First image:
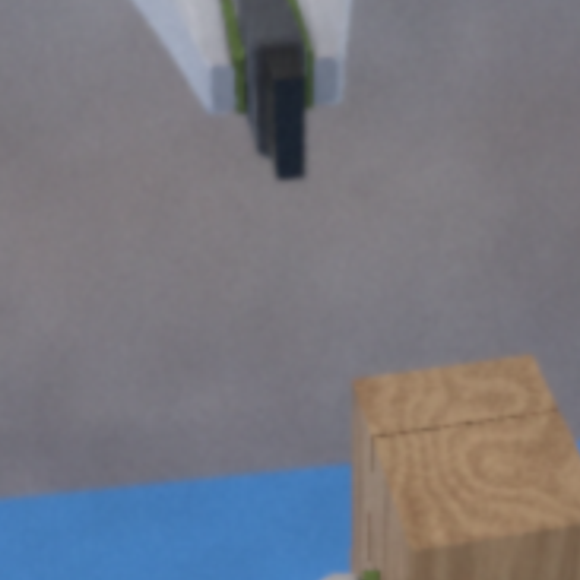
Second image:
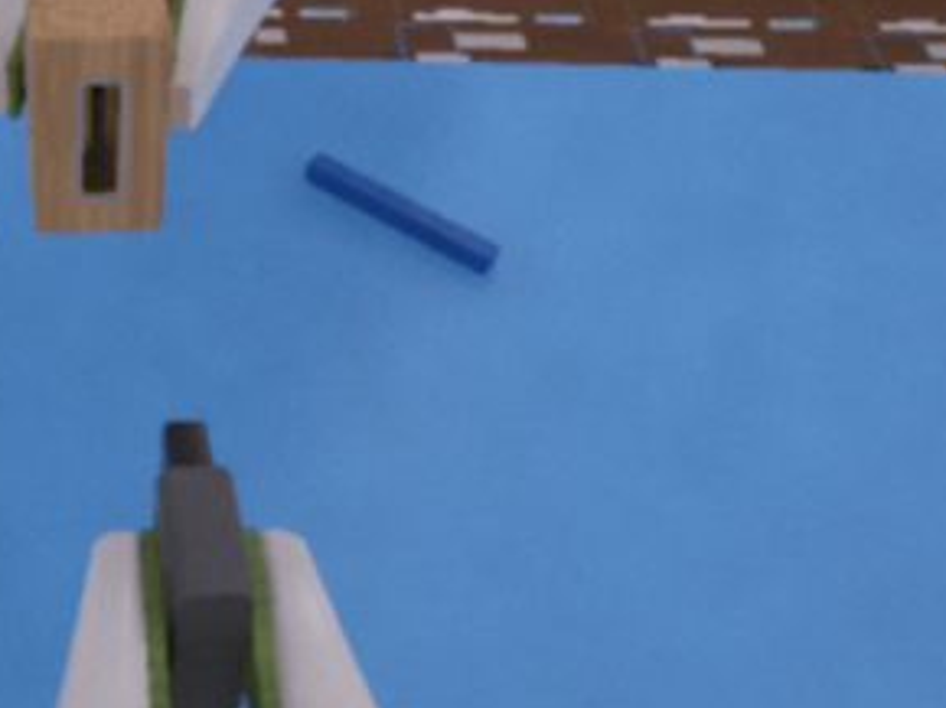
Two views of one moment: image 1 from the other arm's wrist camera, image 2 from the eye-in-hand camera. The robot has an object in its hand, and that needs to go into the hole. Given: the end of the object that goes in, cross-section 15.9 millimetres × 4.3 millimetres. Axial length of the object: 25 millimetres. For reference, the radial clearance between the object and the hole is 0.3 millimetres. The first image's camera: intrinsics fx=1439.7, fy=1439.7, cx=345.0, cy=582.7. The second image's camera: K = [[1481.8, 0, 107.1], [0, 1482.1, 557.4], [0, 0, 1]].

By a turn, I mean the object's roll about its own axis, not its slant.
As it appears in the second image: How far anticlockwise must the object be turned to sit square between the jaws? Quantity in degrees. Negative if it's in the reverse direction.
0
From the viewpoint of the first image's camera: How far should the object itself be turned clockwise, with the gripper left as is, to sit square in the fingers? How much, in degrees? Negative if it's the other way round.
0
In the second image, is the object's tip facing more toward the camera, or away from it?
away
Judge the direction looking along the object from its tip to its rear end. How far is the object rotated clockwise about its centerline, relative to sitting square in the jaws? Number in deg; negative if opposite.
0
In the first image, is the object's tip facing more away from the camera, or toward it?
toward
